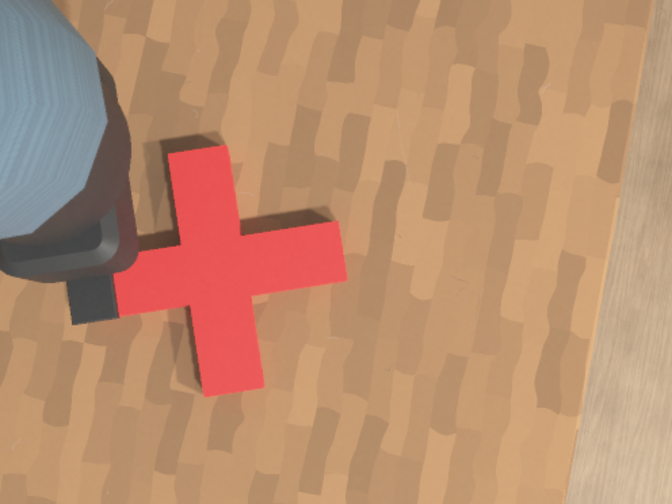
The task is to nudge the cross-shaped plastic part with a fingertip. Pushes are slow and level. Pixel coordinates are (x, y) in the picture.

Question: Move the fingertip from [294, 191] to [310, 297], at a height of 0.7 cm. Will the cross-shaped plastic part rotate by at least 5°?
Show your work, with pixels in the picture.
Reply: In the picture, it goes mostly down.
The center of mass is at [216, 271].
The push's line passes right of the center of mass.
Pushing down, right of the center of mass, turns it clockwise.
Answer: Yes
